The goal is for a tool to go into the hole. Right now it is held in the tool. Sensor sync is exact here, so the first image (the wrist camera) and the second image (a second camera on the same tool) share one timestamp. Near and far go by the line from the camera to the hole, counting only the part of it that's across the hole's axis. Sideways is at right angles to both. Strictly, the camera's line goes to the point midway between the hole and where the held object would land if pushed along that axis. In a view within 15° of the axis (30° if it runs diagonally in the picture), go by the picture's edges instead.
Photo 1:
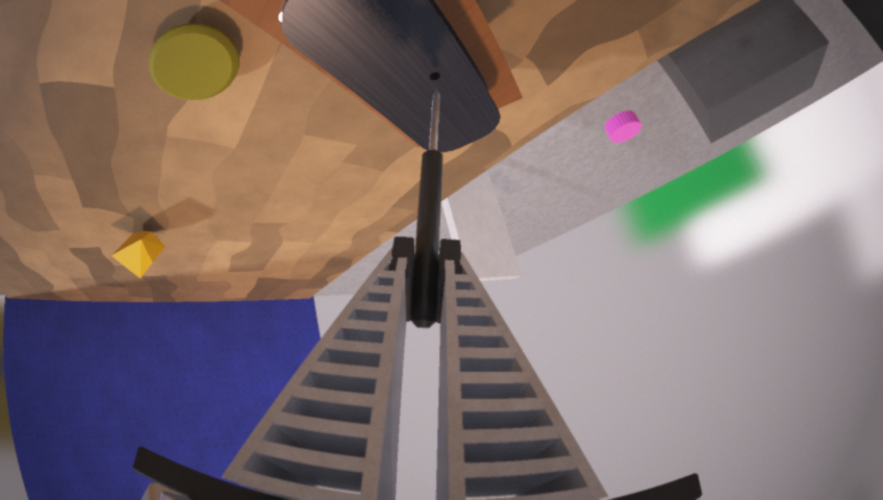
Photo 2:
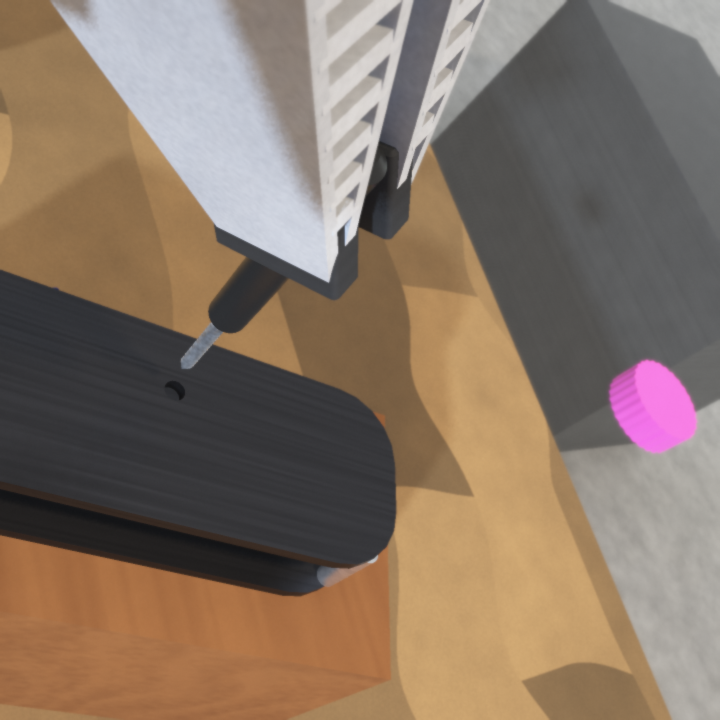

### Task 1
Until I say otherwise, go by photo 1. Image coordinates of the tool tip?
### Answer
(436, 88)
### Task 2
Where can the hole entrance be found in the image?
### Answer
(434, 76)
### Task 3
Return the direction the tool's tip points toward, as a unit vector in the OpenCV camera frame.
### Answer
[0.04, -0.95, 0.30]
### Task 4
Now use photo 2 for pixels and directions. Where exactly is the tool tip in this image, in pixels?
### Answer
(182, 368)
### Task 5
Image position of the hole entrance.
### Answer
(174, 390)
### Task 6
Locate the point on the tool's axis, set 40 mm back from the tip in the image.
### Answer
(248, 290)
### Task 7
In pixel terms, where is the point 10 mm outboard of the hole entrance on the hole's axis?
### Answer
(196, 366)
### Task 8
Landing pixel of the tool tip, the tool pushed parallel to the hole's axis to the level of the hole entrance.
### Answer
(164, 388)
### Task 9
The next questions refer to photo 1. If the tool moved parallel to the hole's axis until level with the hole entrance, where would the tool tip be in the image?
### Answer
(431, 73)
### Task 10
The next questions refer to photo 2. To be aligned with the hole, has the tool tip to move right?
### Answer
Yes
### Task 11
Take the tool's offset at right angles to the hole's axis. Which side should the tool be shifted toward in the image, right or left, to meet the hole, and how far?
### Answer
Right, 2 mm
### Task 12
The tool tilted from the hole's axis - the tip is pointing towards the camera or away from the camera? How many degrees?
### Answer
Away, 16.0°
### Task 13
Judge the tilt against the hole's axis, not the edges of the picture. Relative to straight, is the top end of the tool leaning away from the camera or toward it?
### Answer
It leans 16.0 degrees toward the camera.
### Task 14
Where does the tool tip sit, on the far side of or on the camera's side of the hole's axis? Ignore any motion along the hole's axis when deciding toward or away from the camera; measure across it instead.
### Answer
Camera's side
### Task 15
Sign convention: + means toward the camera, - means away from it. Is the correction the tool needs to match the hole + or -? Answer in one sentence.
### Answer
The correction is -.
